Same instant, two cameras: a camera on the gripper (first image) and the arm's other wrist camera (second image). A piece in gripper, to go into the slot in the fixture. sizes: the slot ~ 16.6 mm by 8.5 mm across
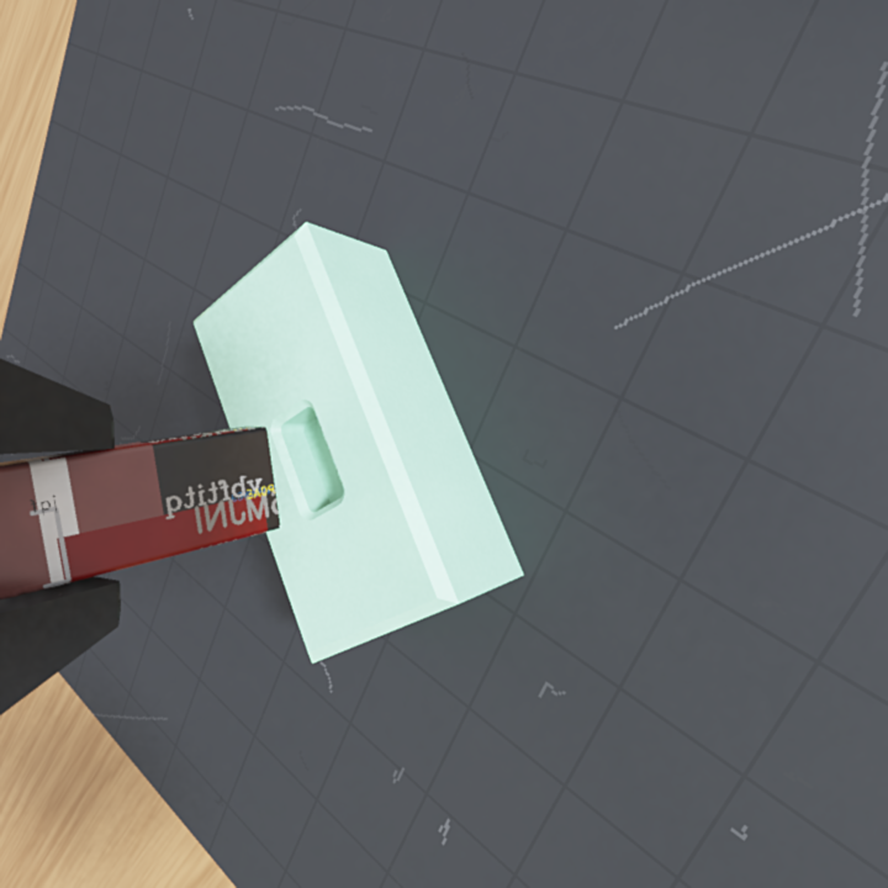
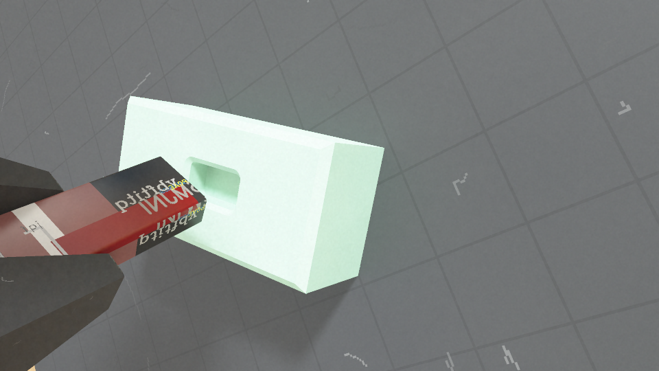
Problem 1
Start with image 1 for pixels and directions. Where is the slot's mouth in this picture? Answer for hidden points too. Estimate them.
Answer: [306, 459]
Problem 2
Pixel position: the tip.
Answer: [263, 476]
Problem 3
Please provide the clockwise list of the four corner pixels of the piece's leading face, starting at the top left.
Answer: [245, 425], [266, 425], [281, 529], [259, 524]
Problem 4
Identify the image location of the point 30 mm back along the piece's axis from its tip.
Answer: [41, 521]
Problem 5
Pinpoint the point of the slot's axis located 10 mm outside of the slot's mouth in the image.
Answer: [261, 462]
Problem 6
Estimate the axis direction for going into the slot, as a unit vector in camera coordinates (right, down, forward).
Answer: [0.53, -0.03, 0.85]
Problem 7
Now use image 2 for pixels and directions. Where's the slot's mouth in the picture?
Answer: [208, 185]
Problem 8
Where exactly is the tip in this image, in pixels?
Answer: [180, 189]
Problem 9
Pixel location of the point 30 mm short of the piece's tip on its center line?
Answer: [39, 251]
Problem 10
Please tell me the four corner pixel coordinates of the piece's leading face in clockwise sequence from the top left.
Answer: [159, 154], [207, 198], [201, 223], [155, 180]
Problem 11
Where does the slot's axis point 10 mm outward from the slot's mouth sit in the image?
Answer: [175, 186]
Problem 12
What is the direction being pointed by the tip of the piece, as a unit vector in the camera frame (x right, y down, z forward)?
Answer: [0.59, -0.35, 0.73]
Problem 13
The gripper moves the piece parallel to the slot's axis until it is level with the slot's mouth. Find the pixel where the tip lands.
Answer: [215, 188]
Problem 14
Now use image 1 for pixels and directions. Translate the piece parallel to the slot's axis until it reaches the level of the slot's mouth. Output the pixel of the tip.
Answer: [310, 472]
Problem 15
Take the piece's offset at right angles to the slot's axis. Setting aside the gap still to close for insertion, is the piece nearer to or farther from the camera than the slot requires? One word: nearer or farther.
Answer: nearer
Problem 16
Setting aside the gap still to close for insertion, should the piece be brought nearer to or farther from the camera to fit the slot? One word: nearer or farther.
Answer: farther
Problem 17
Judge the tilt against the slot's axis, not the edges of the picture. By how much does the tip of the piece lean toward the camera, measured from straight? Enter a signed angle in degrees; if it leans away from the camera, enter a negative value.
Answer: 20°
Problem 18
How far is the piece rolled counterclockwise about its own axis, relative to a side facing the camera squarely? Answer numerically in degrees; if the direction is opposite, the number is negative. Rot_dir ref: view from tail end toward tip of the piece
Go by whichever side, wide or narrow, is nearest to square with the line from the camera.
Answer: -8
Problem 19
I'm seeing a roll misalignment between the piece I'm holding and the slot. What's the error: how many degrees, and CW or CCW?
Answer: 25° CW
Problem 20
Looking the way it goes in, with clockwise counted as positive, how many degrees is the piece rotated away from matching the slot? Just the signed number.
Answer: +25
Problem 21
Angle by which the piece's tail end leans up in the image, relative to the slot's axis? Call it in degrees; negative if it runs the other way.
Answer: -6
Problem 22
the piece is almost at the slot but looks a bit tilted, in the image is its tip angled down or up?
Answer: its tip is angled up.
